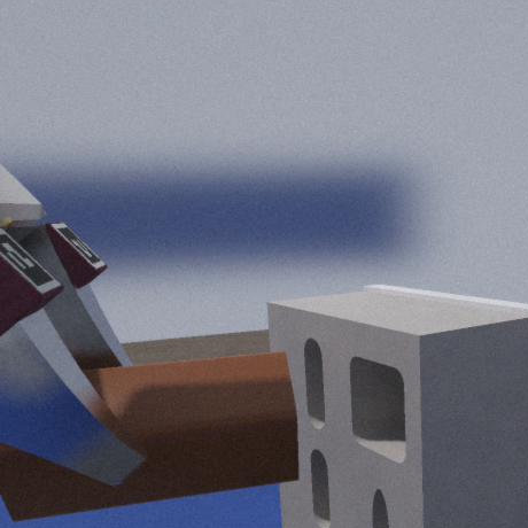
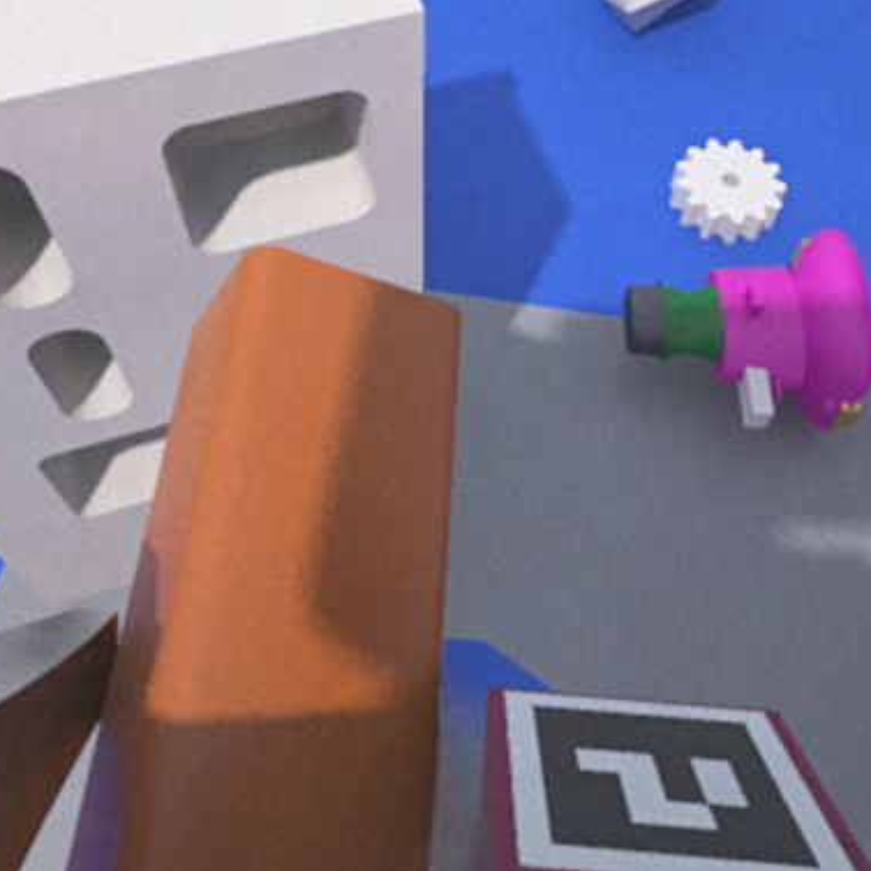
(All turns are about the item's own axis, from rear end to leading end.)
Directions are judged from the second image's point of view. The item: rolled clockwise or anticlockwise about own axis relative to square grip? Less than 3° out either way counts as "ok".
Clockwise
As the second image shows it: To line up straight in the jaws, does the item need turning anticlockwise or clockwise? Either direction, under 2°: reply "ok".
Anticlockwise
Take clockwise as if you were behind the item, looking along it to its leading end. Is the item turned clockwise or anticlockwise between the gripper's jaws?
Clockwise
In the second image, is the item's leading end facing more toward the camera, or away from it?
Away
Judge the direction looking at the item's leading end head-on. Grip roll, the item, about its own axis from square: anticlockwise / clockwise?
Anticlockwise
